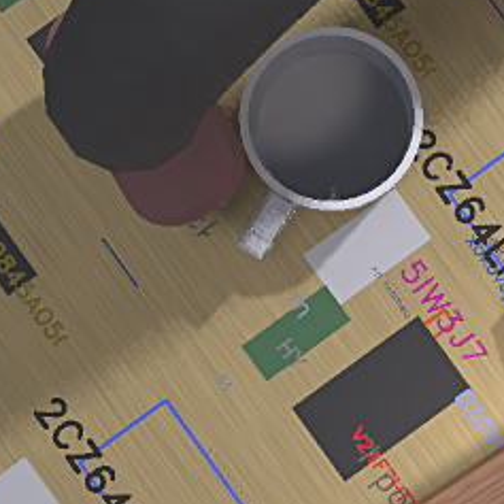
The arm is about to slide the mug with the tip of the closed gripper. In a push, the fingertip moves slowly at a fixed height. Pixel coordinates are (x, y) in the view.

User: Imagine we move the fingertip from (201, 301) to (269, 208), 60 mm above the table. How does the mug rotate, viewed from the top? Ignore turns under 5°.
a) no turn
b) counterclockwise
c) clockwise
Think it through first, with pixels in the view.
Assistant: In the view, it goes mostly up.
The center of mass is at (324, 136).
The push's line passes through the center of mass.
Pushing up, through the center of mass, slides it with almost no turn.
Answer: a
